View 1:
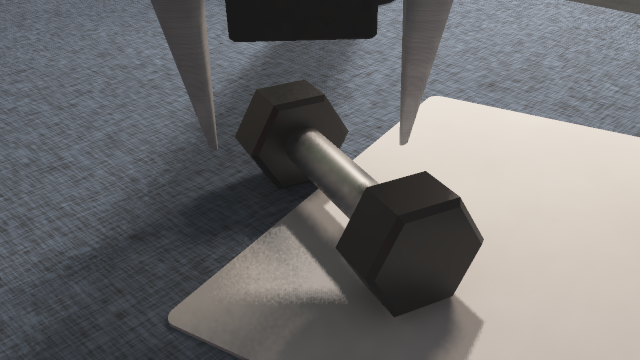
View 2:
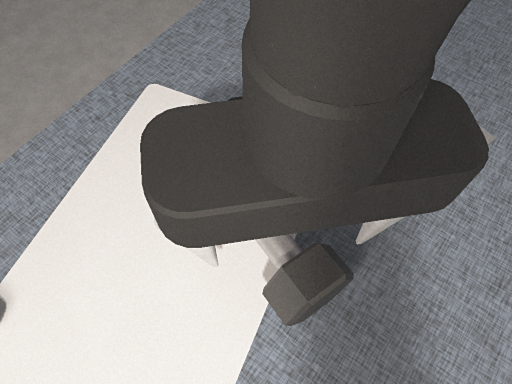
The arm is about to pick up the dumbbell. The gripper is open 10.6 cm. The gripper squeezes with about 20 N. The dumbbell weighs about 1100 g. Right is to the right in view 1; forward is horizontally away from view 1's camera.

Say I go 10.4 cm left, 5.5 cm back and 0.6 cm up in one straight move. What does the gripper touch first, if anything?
The dumbbell
